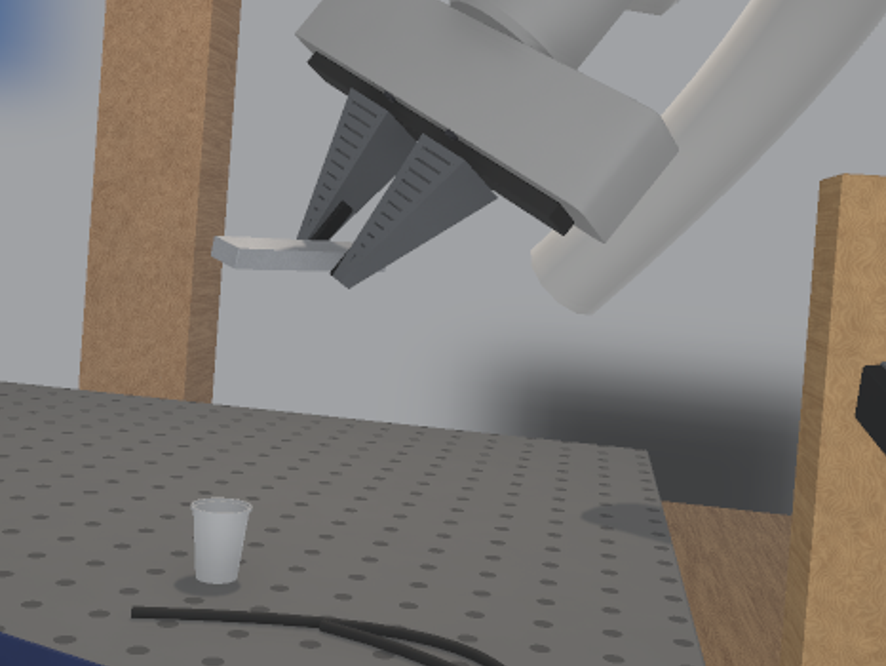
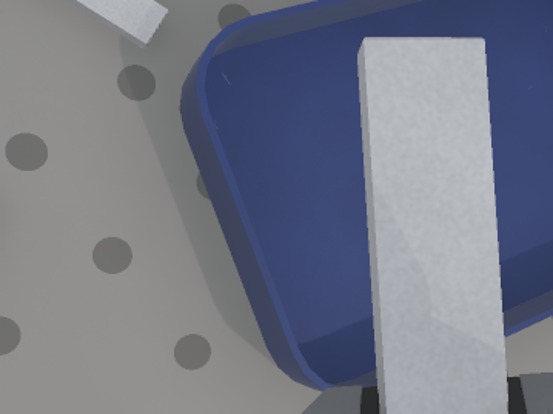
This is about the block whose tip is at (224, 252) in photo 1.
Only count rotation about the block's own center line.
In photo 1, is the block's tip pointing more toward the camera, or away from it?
Toward

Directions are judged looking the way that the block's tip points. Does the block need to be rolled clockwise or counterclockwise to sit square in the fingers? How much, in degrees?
Counterclockwise, 11°
